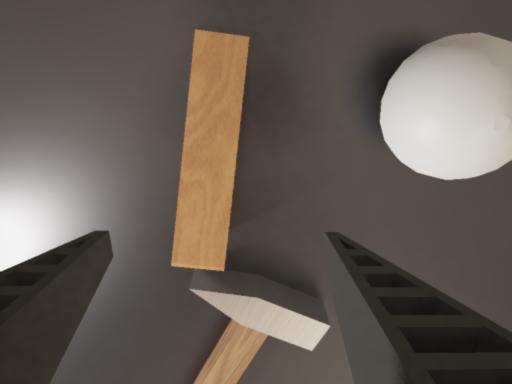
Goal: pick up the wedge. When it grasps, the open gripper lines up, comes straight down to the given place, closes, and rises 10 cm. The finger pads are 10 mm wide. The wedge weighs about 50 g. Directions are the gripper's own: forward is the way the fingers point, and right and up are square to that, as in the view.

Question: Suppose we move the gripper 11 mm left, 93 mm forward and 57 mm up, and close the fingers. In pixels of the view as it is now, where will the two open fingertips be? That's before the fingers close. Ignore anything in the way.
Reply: (140, 50) and (276, 52)

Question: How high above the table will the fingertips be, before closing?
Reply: 13 mm

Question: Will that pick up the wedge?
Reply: No.

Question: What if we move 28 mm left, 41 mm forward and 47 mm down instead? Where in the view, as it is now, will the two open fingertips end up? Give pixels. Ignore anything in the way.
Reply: (98, 282) and (240, 282)

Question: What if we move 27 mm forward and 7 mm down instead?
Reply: (138, 223) and (308, 224)

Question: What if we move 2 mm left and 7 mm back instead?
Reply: (95, 256) and (321, 257)

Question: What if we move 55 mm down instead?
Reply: (132, 366) and (310, 365)
